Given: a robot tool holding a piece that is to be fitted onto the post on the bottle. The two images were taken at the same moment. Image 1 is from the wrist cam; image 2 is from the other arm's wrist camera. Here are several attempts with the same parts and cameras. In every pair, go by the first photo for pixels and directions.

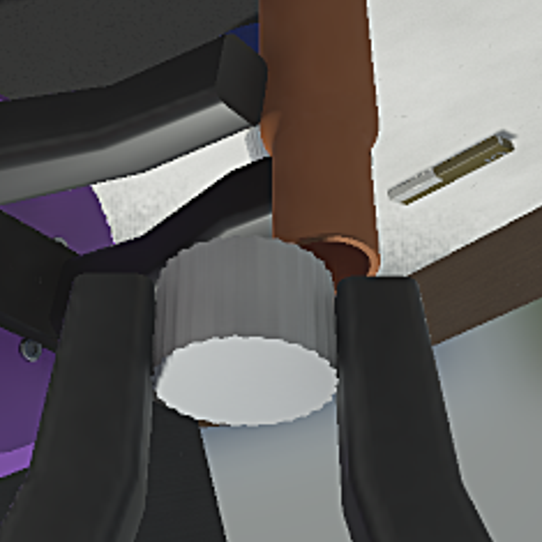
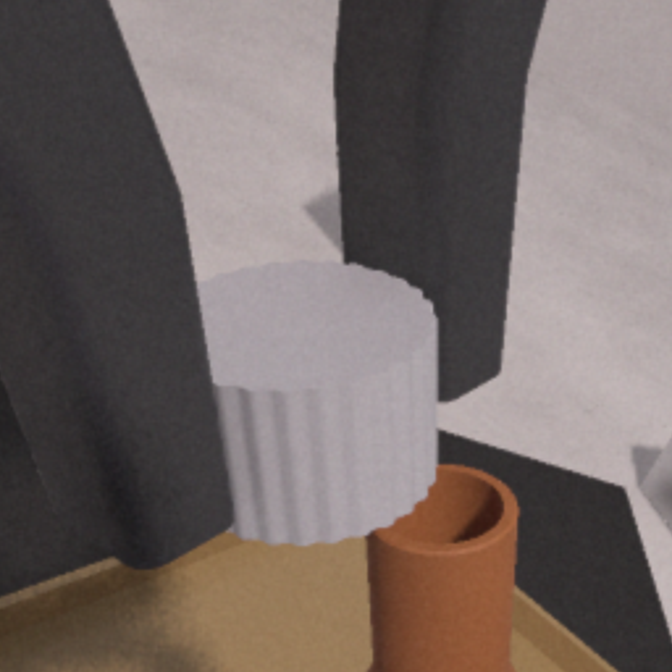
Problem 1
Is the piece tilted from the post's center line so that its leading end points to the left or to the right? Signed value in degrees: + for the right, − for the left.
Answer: 0.0

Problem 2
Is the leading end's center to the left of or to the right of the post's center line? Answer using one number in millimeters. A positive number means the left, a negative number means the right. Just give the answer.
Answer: 10
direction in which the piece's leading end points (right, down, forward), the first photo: [0.02, -0.79, 0.61]

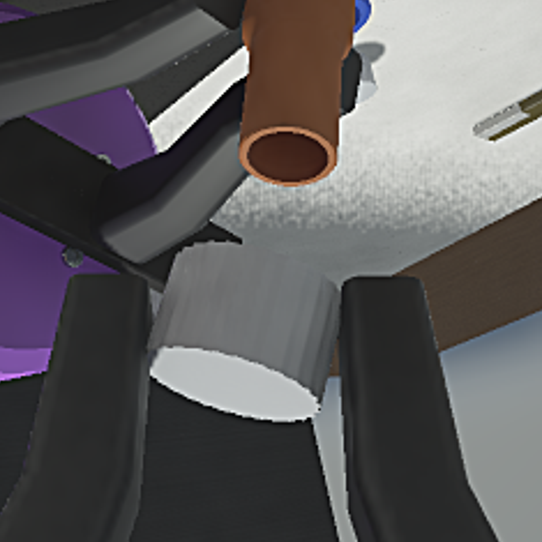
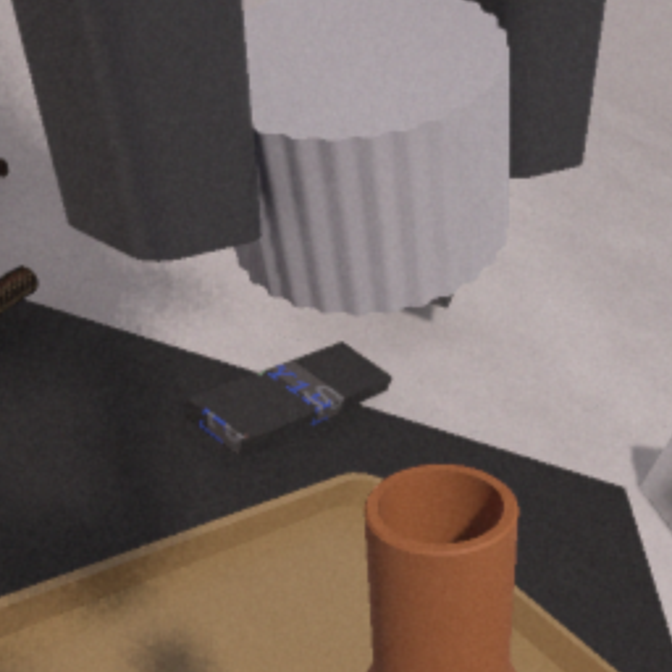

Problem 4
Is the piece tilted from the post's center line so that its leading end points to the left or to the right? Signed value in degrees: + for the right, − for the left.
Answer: 9.8

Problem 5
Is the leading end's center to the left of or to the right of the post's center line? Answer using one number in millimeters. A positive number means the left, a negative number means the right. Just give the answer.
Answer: 2
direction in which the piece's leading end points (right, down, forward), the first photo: [0.27, -0.86, 0.44]

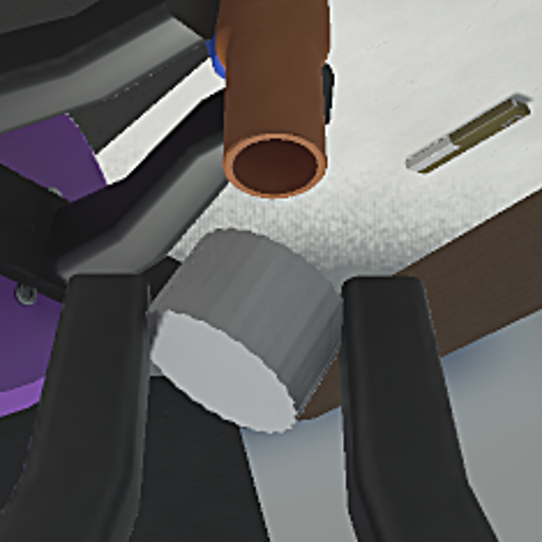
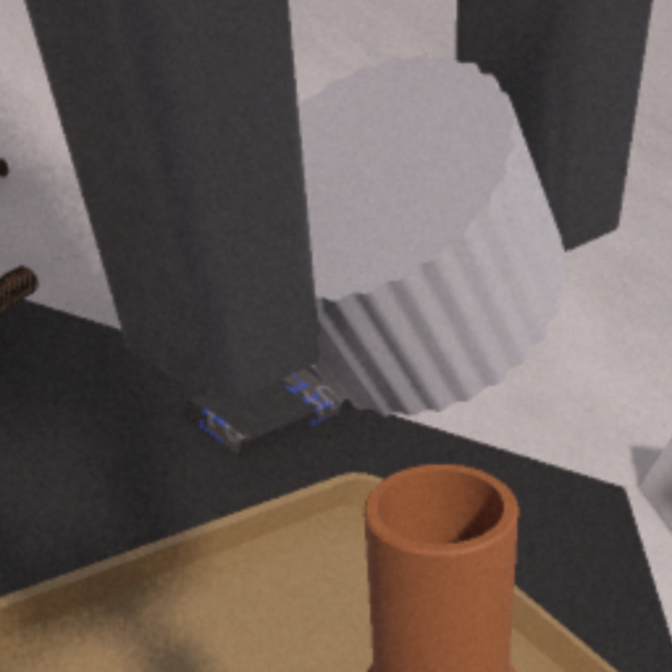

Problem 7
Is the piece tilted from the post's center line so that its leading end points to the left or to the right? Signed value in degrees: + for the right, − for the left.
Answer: 30.2

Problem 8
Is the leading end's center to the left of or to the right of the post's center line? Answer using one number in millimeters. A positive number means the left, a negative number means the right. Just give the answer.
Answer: 1
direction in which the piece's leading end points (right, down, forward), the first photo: [0.52, -0.69, 0.51]

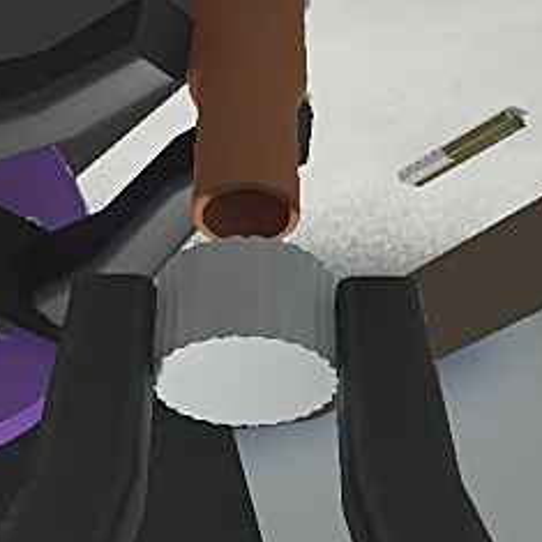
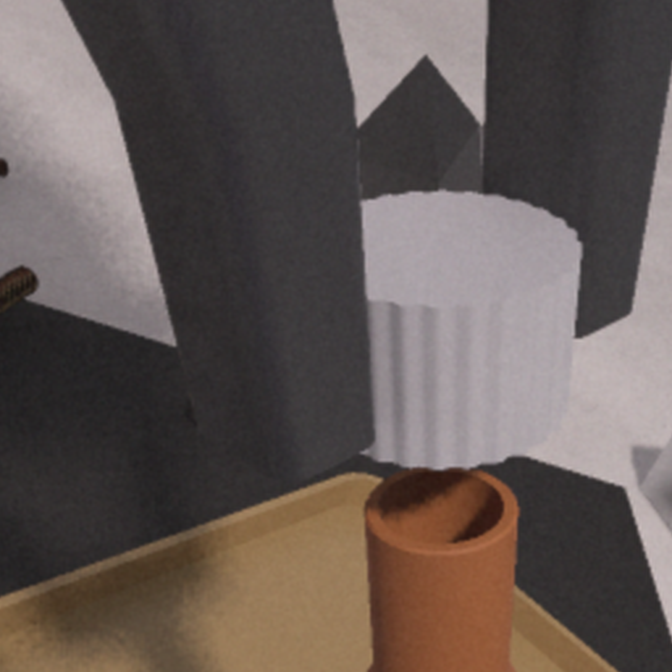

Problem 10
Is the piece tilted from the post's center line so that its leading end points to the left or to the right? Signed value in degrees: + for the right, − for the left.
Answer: 0.0

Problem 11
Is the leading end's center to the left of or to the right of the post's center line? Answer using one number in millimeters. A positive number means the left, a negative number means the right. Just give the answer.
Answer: 0
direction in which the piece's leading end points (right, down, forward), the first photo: [0.02, -0.79, 0.61]

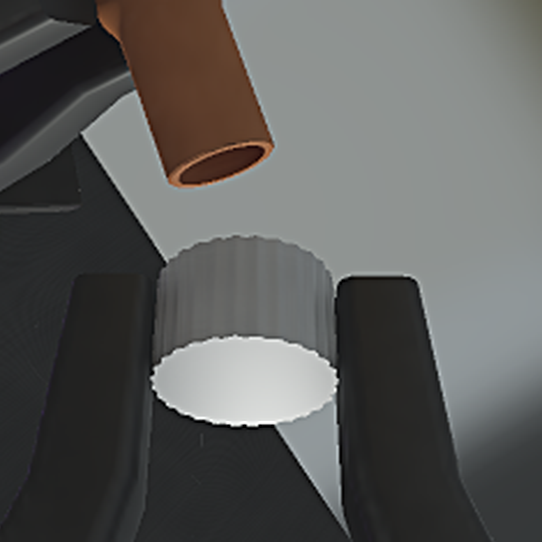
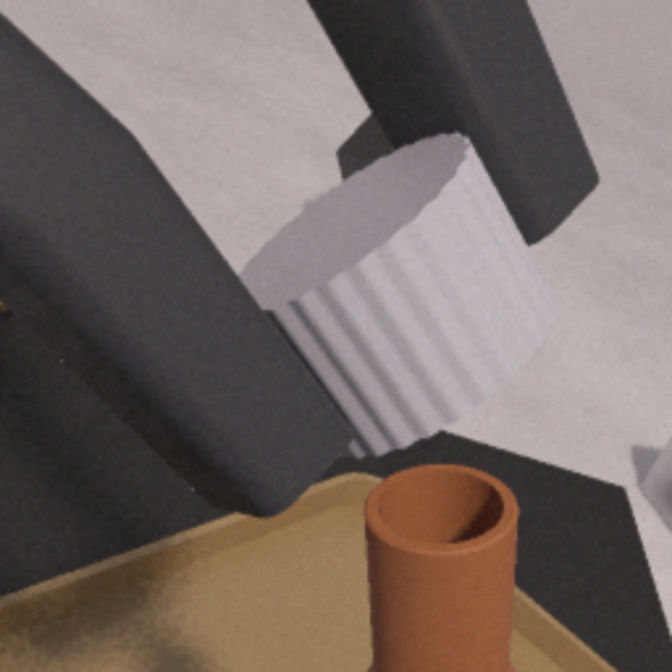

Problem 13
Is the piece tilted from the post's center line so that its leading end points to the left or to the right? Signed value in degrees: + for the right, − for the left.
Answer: 16.3

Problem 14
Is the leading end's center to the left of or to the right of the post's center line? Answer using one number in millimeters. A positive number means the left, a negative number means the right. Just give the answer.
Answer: 2
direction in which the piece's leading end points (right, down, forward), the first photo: [0.02, -0.79, 0.61]
